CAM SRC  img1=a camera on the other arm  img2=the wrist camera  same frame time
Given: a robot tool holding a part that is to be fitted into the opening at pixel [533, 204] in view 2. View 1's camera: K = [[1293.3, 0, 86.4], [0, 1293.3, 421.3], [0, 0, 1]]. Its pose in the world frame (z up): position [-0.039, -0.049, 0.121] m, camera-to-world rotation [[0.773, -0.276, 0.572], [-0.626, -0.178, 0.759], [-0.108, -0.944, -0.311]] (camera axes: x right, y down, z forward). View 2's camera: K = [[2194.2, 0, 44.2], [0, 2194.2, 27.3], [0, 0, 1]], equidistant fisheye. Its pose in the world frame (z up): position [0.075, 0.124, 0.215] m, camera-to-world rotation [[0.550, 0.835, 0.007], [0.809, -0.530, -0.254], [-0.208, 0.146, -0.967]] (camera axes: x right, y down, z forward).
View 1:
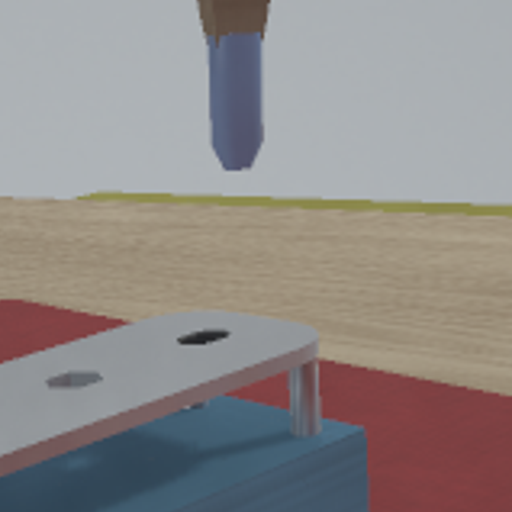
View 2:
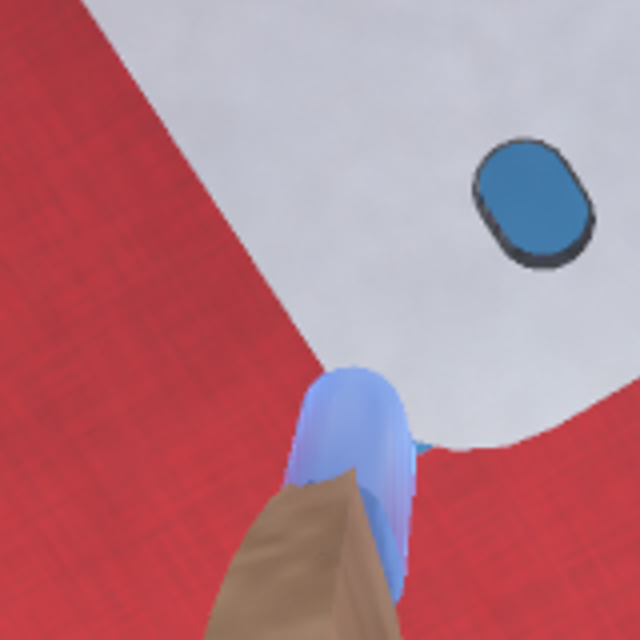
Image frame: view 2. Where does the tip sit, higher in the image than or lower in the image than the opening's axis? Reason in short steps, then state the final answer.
Tip at x=363, y=409, opening at x=533, y=204
Gap along the axis ≈ 28.8 mm
Pushed straight in, it lands at x=391, y=282
Its miss has a component of 83.3 px down in the image
Scale that way ≈ 13.8 px/mm
Offset = 83.3 / 13.8 = 6.0 mm
So: Lower
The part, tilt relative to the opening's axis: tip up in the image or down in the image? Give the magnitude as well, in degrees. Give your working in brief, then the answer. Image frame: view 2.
Tip at x=363, y=409
20 mm back along its center line: x=339, y=554
If it were straight, that would be at x=334, y=535
The difference has a component of 19.1 px down in the image
At about 18.55 px/mm, that's 19.1 / 18.55 = 1.0 mm
Its tail end leans asin(1.0 / 20) = 3° that way, so its tip points up in the image
So: Up, 3°
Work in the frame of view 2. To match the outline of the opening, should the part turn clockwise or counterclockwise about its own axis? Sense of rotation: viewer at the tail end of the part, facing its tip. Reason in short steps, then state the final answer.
Across its tip, its midline runs from x=338, y=415 to x=388, y=403
Matched to the opening, that would run from x=341, y=422 to x=385, y=397
So it's rolled about 16° clockwise
So: Counterclockwise
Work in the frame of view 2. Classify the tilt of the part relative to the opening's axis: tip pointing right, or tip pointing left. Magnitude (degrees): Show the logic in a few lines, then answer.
Tip at x=363, y=409
20 mm back along its center line: x=339, y=554
If it were straight, that would be at x=334, y=535
The difference has a component of 5.4 px right
At about 20.07 px/mm, that's 5.4 / 20.07 = 0.3 mm
Its tail end leans asin(0.3 / 20) = 1° that way, so its tip points left
So: Left, 1°
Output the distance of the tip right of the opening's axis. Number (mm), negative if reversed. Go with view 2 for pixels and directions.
-9.9
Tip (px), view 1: x=237, y=168
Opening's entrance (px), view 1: x=203, y=337
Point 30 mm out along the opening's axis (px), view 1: x=188, y=158
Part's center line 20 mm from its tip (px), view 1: x=234, y=34
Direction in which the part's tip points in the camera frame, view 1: [0.06, 0.95, 0.30]
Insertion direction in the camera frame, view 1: [0.11, 0.94, 0.31]
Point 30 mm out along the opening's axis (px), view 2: x=538, y=323
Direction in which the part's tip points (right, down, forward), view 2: [0.19, -0.20, 0.96]
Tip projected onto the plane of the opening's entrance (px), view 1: x=250, y=347
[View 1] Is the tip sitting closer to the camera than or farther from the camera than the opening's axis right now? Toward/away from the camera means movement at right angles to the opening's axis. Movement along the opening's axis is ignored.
Closer
